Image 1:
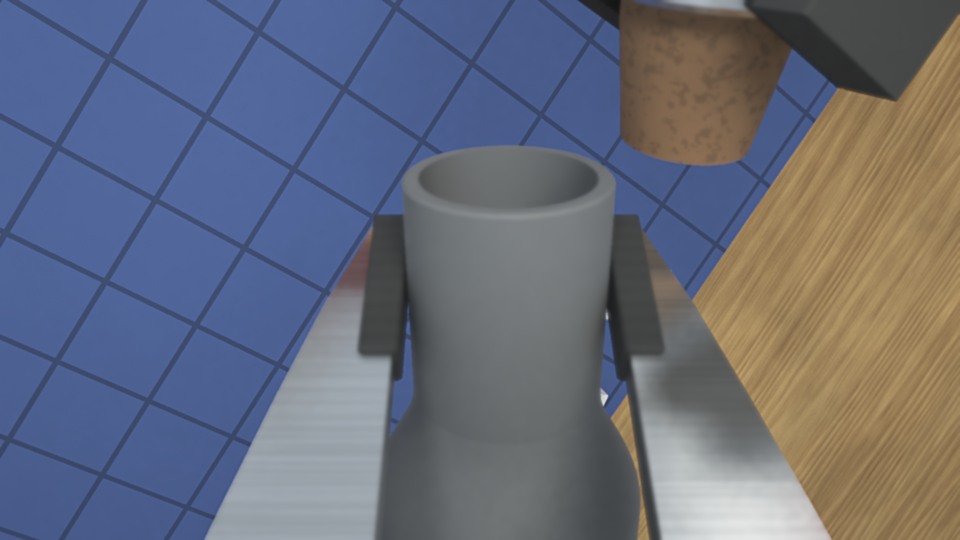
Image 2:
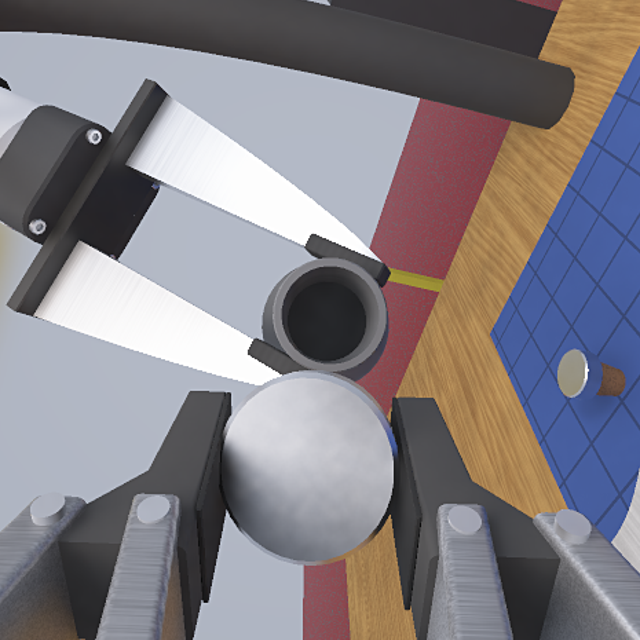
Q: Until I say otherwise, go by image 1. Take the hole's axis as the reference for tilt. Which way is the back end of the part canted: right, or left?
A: It's canted right.
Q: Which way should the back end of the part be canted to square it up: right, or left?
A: It should be canted left.
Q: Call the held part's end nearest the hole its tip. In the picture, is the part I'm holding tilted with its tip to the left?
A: Yes
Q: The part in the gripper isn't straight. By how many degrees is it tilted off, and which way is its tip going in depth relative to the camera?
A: 5.1°, tip away from the camera
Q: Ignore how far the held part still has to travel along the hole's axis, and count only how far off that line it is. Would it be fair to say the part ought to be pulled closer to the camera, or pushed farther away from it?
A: pulled
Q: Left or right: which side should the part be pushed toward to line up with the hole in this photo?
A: left
